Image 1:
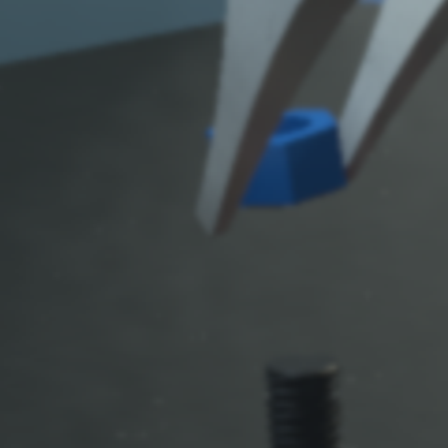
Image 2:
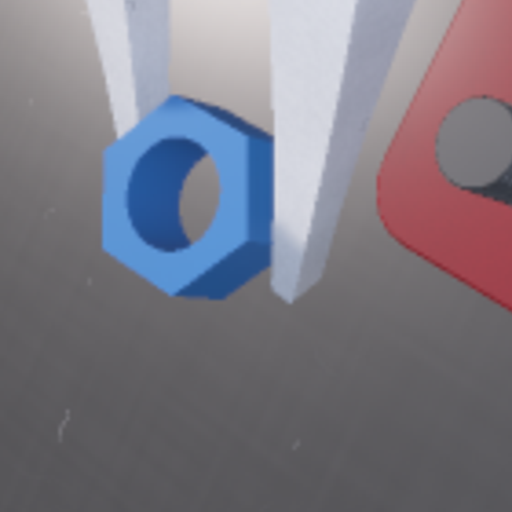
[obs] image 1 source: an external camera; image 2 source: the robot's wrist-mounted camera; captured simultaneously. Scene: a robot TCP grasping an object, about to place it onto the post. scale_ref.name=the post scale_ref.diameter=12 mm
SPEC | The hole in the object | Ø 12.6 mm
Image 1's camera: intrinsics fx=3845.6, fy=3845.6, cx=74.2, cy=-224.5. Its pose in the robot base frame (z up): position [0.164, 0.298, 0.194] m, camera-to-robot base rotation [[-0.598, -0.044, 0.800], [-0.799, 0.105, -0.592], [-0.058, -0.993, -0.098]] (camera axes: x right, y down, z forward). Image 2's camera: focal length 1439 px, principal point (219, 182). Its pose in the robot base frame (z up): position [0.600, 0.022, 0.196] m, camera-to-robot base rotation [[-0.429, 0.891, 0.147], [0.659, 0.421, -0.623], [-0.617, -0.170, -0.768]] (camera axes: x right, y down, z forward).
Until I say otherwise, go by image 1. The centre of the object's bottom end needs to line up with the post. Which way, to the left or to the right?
right

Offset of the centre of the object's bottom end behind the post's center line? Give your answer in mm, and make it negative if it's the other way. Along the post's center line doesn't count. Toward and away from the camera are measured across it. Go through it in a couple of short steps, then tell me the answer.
Image 1: leading end at (281, 189), post at (302, 363)
Image 2: leading end at (224, 203), post at (475, 142)
Let g be the gap along the axis, d the offset away from image 1's camera, and s the offset to the right in image 1
s ≈ -1.7 mm
In image 1 it looks 27.1 mm out along the axis: 0.97 g + 0.25 d = 27.1
In image 2 it looks 17.1 mm across the axis (down is positive): 0.71 d - 0.7 s = 17.1
Solving: g = 22.2 mm, d = 22.4 mm
Final answer: 22.4

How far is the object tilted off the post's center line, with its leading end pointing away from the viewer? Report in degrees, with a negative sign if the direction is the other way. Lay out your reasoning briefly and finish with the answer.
If it were straight, the object would be seen about 78° from end-on
It's seen about 75° from end-on
Its rear end leans 78 - 75 = 3° toward the viewer, so its leading end points away from the viewer
Final answer: 3

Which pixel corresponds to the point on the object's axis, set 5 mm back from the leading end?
(277, 159)

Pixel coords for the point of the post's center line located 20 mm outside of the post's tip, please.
(295, 234)

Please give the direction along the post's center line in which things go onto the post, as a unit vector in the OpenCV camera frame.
[0.06, 0.99, 0.10]

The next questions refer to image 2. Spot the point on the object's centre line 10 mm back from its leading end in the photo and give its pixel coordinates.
(173, 194)

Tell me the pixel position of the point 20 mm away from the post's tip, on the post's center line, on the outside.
(387, 107)

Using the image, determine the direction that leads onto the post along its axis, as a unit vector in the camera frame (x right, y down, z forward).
[0.62, 0.17, 0.77]

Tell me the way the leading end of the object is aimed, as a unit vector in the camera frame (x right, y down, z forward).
[0.56, 0.11, 0.82]

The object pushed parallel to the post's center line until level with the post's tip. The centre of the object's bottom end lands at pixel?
(332, 231)

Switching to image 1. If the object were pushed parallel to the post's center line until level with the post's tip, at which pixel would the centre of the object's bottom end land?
(288, 328)
